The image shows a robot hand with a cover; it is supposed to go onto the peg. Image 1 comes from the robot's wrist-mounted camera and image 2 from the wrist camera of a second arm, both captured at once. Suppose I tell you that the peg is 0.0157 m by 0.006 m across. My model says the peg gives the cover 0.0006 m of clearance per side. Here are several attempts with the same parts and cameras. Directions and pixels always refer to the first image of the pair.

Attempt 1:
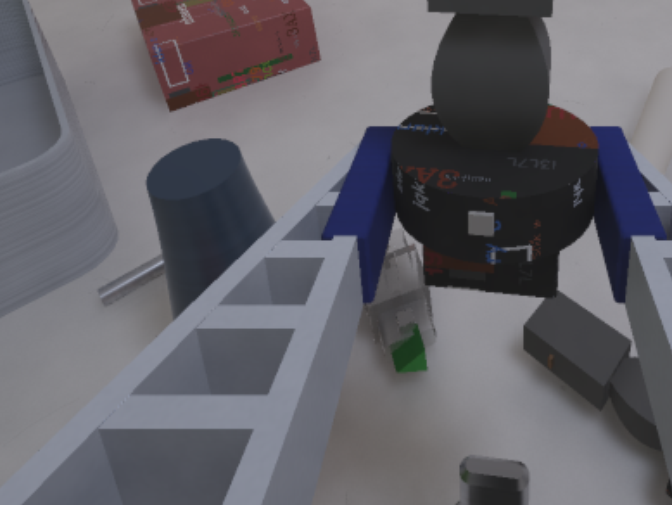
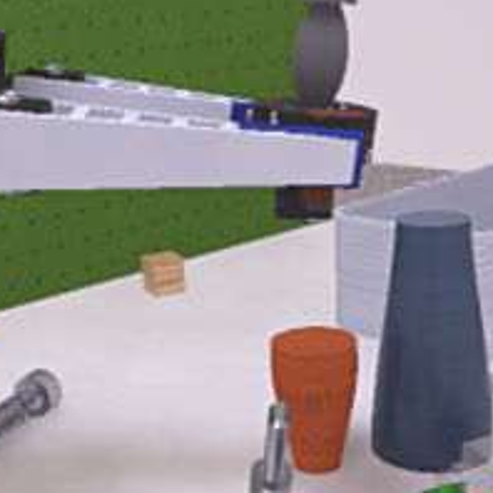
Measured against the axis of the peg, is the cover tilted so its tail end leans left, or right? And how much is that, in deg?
0 degrees

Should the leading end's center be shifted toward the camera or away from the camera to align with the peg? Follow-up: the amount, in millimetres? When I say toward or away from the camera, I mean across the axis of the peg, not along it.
Away, 0.3 mm

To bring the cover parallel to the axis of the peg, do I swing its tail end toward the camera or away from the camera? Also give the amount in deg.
0 degrees

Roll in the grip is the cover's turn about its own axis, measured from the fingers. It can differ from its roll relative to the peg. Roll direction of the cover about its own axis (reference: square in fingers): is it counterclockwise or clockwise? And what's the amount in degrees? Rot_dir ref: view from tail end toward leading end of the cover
Clockwise, 7 degrees

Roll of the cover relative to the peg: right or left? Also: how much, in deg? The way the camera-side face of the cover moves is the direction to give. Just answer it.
0 degrees
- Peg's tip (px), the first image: [494, 468]

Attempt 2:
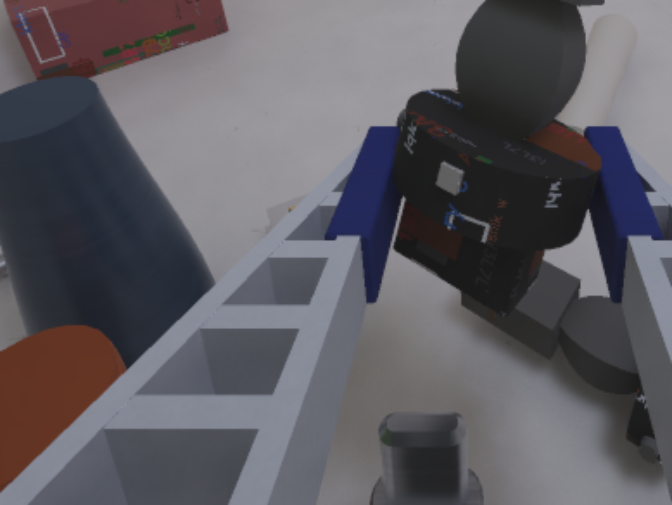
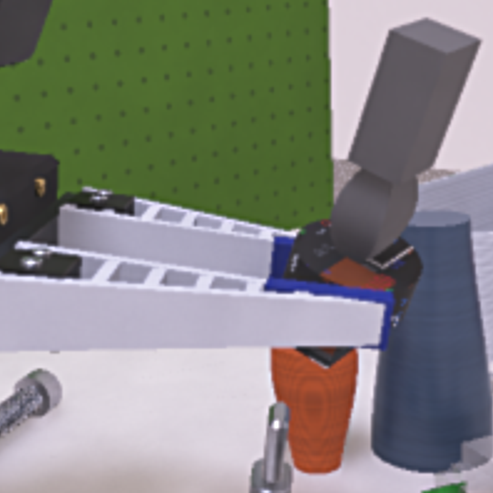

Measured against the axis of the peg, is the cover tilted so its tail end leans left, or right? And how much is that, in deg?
Right, 16 degrees

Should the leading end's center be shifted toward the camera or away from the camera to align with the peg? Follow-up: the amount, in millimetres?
Toward, 9.2 mm

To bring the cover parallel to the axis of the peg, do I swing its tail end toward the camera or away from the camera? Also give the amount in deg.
Toward, 7 degrees

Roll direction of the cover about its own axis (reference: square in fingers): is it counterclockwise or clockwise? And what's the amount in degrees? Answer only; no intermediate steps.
Clockwise, 27 degrees

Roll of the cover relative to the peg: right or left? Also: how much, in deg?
Left, 28 degrees
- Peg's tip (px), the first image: [422, 422]

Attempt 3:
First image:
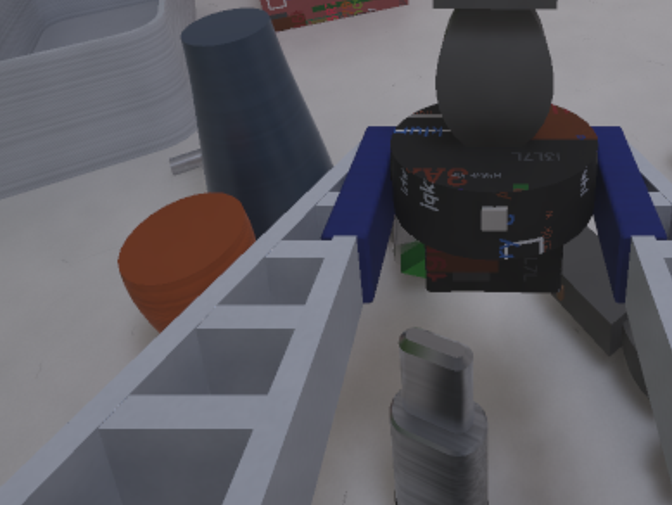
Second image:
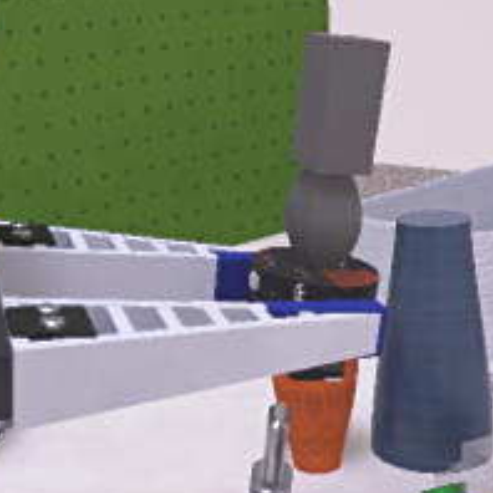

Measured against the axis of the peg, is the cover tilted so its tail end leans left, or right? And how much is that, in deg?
0 degrees

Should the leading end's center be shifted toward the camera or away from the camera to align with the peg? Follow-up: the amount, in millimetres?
Away, 0.9 mm

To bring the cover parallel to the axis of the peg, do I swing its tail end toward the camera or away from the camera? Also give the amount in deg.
Toward, 1 degree

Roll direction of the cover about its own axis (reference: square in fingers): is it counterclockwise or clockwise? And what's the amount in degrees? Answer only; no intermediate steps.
0 degrees

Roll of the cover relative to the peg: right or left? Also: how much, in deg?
Right, 22 degrees
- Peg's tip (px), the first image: [435, 342]

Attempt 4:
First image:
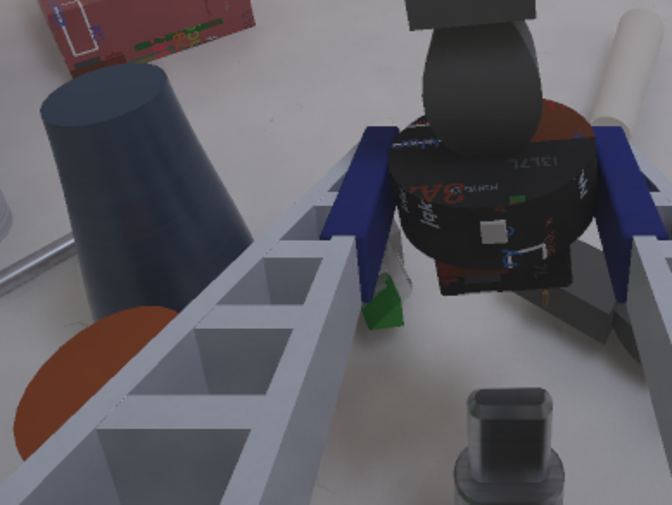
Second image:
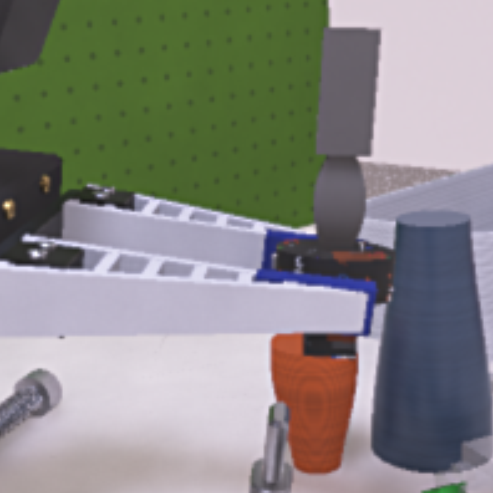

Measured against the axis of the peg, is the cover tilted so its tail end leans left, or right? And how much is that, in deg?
Left, 6 degrees

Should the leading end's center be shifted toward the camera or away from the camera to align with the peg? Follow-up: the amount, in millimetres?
Toward, 10.9 mm

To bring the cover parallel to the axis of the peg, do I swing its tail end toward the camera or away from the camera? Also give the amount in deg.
Away, 3 degrees

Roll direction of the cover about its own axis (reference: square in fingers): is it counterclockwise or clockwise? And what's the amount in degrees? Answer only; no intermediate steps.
0 degrees

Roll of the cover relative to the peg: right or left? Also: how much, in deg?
0 degrees
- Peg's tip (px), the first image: [510, 397]

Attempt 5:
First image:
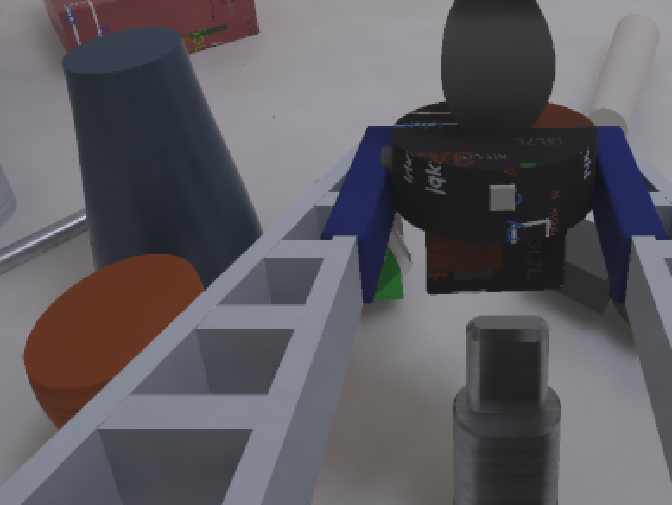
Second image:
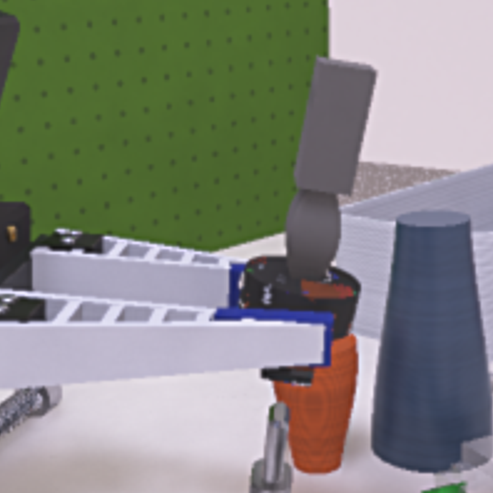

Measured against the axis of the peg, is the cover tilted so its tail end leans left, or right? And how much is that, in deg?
0 degrees

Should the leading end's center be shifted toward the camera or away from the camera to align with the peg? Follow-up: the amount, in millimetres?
Away, 0.2 mm

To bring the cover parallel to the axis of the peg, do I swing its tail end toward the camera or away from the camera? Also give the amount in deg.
Toward, 4 degrees

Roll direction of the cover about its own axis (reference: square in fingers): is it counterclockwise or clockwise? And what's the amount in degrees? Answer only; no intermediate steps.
Counterclockwise, 4 degrees

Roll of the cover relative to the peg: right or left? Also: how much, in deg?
Right, 4 degrees
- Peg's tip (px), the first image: [508, 322]
